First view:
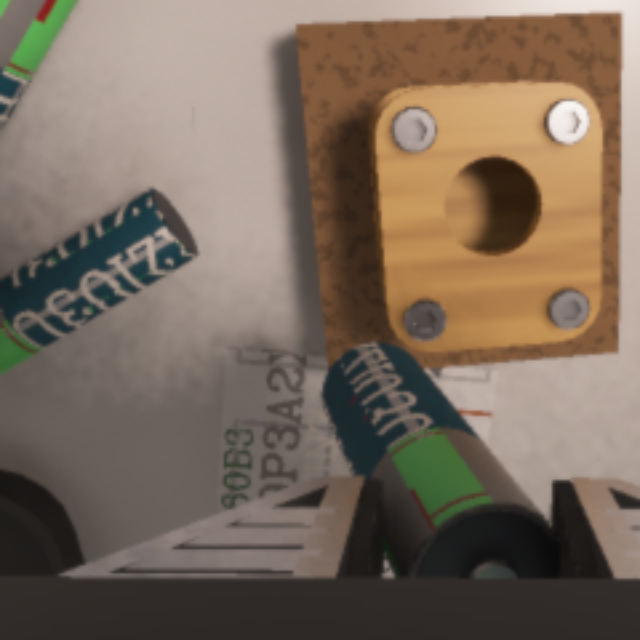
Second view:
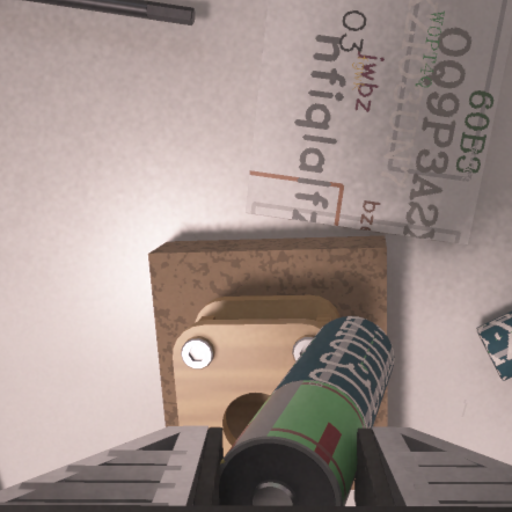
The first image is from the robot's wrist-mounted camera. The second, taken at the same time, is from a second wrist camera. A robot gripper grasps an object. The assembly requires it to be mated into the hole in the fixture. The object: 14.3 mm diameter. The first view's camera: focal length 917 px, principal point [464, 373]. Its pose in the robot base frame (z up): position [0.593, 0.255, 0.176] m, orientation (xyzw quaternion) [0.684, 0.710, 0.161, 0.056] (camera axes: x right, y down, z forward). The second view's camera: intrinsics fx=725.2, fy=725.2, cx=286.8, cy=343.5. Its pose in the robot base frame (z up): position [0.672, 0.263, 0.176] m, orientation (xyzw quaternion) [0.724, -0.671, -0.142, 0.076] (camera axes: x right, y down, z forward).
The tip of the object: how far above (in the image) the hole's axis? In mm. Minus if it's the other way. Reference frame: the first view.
-21.9
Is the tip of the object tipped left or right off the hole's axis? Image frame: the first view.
Left
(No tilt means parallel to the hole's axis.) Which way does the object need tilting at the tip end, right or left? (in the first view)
Right
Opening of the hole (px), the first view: [493, 207]
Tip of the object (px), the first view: [374, 392]
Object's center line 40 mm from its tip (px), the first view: [456, 527]
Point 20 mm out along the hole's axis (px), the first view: [520, 228]
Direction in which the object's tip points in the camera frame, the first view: [-0.28, -0.30, 0.91]
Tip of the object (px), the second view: [352, 356]
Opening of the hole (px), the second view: [257, 425]
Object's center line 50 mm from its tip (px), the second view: [275, 499]
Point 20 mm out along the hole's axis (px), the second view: [241, 471]
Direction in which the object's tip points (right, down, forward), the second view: [0.25, -0.29, 0.93]
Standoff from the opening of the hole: 18.4 mm
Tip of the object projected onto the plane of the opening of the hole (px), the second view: [354, 326]
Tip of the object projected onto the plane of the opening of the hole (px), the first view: [368, 353]
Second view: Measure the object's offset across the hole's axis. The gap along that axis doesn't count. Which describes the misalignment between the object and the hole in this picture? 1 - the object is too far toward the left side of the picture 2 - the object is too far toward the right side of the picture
2
